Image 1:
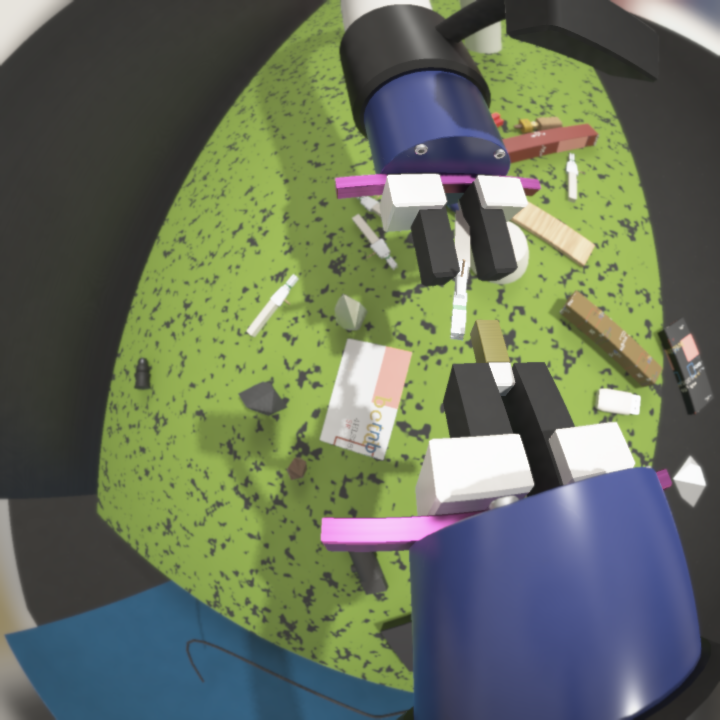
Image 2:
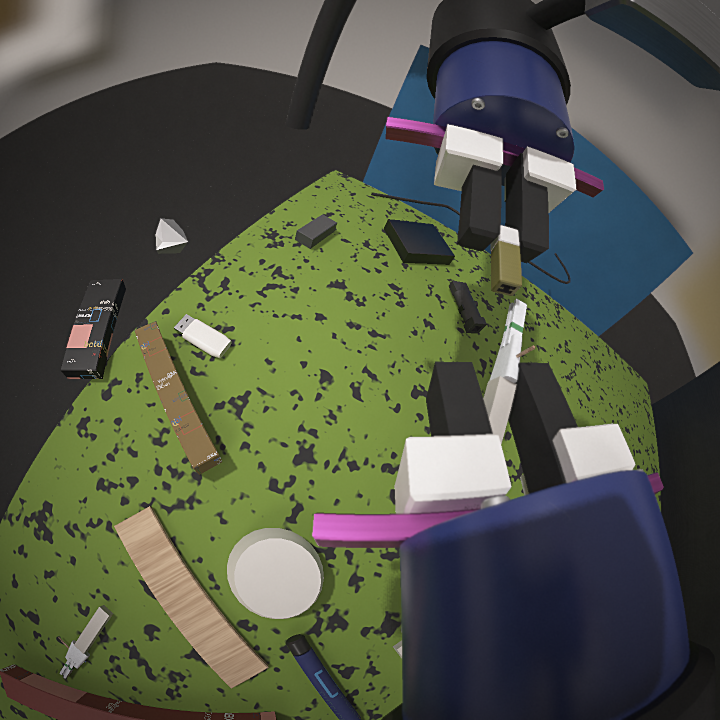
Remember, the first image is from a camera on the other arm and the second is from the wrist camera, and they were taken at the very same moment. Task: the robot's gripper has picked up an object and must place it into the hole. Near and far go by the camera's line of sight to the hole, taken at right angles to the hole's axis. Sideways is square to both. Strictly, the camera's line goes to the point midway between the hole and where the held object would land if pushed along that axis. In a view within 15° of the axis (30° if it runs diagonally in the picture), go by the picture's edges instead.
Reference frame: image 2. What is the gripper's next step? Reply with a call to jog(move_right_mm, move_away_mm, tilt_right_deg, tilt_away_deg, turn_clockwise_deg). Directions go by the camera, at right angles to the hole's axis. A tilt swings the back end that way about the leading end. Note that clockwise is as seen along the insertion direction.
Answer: jog(-4.0, -9.4, 9, 11, -7)
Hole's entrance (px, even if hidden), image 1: [483, 326]
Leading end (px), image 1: [457, 336]
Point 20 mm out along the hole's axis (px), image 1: [471, 284]
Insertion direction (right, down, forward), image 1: [0.00, 0.85, -0.52]
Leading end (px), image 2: [518, 304]
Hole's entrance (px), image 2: [506, 289]
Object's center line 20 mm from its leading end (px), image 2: [508, 353]
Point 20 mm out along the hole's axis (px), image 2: [505, 346]
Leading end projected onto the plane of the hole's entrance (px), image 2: [518, 302]
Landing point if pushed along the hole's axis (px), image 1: [457, 338]
